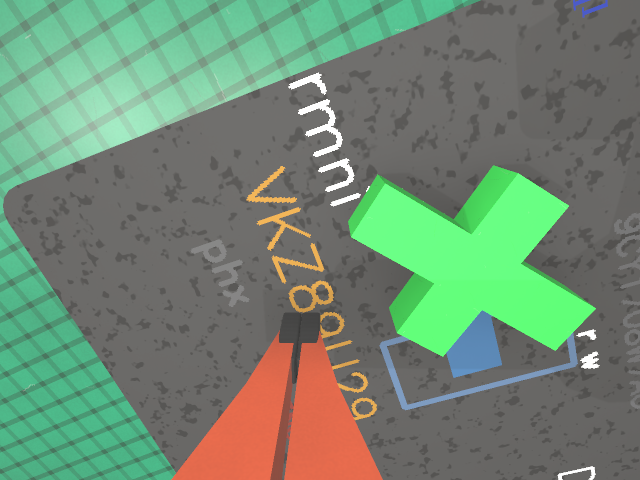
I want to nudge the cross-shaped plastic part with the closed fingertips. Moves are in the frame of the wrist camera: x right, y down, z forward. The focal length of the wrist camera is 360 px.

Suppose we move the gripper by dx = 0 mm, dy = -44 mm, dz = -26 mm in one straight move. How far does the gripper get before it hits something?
All the way

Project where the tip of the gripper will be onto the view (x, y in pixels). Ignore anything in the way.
(299, 204)
